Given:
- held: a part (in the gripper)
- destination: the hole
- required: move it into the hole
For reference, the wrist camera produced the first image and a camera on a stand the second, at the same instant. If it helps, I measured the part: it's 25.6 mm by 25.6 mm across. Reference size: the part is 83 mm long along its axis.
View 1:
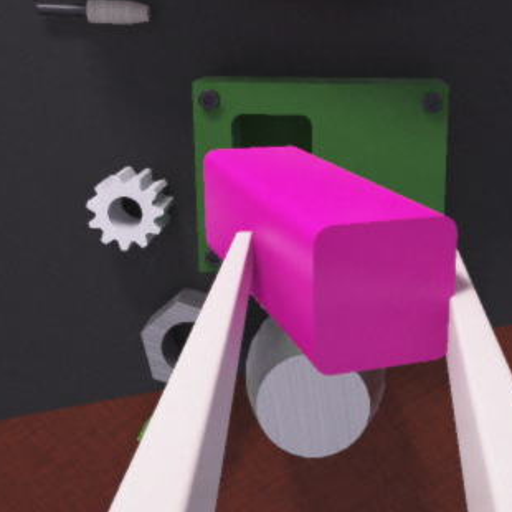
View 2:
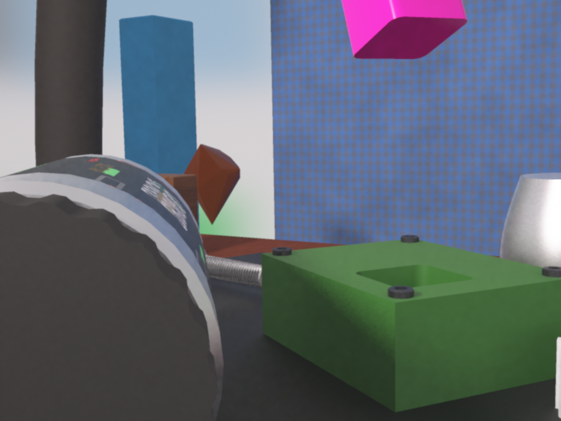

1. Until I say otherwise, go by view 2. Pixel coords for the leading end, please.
(409, 39)
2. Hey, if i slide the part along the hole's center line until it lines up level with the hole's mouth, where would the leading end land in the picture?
(409, 274)
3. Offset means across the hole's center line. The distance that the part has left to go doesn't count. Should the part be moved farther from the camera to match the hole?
No
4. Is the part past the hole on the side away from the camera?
Yes
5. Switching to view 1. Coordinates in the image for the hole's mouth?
(272, 154)
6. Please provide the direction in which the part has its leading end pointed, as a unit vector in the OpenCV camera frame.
[-0.38, -0.23, 0.90]
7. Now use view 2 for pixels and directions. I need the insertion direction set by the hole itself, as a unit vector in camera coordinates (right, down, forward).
[0.02, 0.99, 0.12]
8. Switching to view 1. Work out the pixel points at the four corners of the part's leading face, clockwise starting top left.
(203, 150), (302, 145), (303, 242), (206, 251)
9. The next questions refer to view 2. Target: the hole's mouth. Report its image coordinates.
(412, 275)
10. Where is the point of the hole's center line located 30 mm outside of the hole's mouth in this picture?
(413, 174)
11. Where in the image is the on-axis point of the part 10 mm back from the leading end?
(401, 7)
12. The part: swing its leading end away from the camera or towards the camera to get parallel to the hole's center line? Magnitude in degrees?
17 degrees away
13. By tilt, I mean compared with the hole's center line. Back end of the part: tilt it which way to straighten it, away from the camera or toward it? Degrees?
Toward the camera, 17°
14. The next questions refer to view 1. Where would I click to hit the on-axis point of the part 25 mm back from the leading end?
(283, 219)
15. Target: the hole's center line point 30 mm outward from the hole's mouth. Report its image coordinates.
(263, 171)
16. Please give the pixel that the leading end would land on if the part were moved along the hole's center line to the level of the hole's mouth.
(276, 153)
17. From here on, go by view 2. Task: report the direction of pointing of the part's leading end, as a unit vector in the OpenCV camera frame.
[0.18, 0.96, -0.21]
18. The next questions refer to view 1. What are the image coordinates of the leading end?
(255, 198)
